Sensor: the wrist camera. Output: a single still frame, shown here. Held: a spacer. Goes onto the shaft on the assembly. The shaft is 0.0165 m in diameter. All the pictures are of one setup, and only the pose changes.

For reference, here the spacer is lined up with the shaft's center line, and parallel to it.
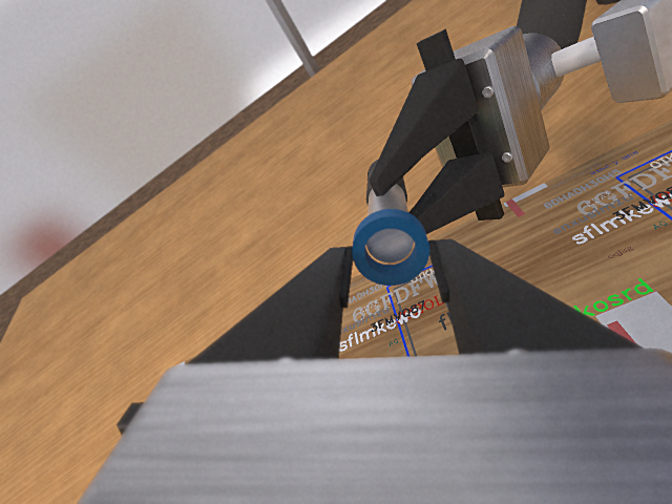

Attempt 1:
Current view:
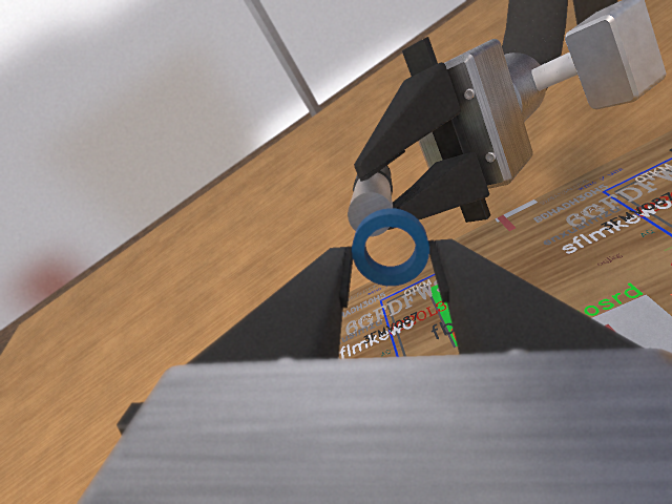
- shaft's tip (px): (370, 214)
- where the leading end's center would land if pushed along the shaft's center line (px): (389, 237)
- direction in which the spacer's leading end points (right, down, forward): [0.13, -0.37, 0.92]
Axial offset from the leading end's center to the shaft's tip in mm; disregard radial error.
Unclear from nearly end-on: roughly 5 to 20 mm. A look from the side would settle it.

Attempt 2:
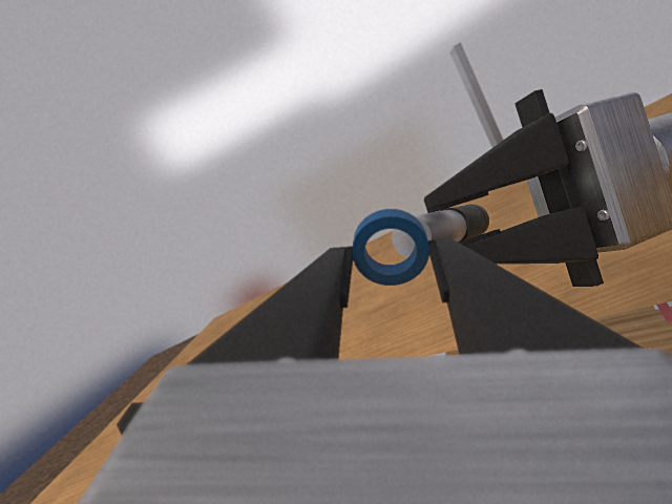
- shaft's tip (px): (411, 237)
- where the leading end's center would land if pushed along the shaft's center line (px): (410, 237)
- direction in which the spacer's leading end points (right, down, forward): [0.08, -0.45, 0.89]
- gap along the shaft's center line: 18.3 mm

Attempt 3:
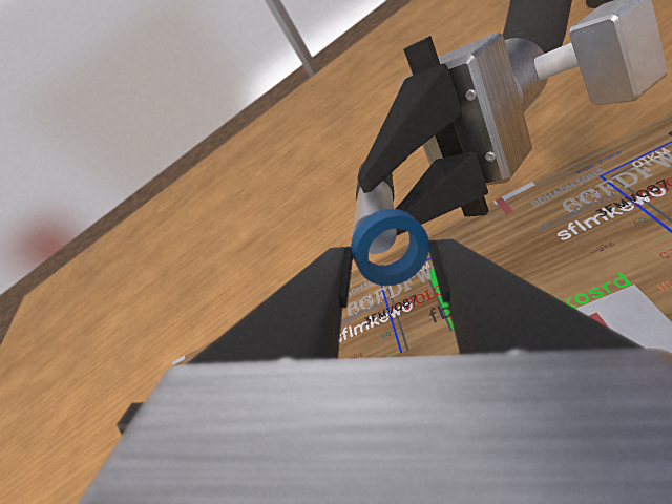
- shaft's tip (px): (374, 234)
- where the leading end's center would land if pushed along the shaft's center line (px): (385, 229)
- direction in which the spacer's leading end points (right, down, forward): [-0.20, -0.43, 0.88]
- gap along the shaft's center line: 12.2 mm
